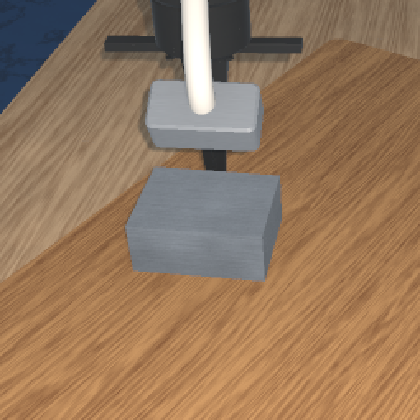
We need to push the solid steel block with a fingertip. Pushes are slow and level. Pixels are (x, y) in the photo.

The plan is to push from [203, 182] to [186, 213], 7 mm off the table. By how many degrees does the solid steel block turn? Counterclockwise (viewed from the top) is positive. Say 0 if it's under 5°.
13
